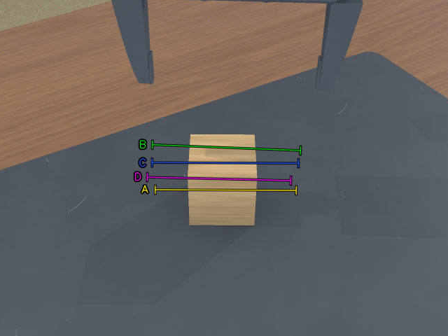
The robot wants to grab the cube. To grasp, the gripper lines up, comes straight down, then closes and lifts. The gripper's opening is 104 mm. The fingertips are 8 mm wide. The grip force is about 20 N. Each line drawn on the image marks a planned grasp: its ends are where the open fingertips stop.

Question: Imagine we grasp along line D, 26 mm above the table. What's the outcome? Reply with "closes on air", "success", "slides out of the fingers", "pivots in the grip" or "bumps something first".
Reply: success
